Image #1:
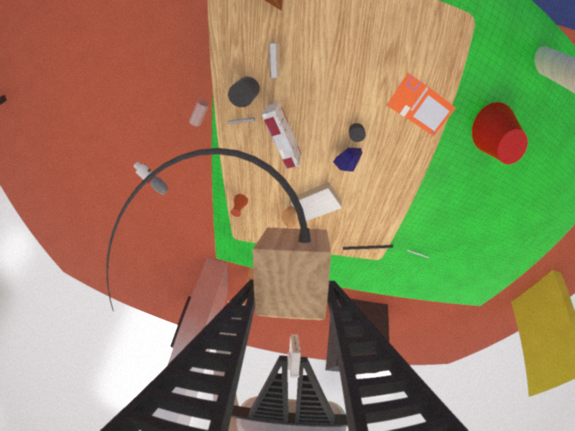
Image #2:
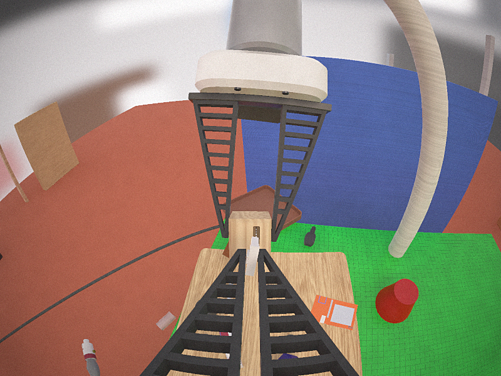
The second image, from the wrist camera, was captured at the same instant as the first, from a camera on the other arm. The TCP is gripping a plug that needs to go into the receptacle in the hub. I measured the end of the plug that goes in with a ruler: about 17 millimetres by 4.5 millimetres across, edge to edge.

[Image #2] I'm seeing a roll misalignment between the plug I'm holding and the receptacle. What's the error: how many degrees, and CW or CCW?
10° CW

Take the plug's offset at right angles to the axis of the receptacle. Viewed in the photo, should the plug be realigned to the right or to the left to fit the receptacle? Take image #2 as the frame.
Right

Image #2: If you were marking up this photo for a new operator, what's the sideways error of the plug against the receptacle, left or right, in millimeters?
Left, 2.7 mm

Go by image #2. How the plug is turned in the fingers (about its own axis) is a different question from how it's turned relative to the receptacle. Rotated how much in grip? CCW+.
-10°
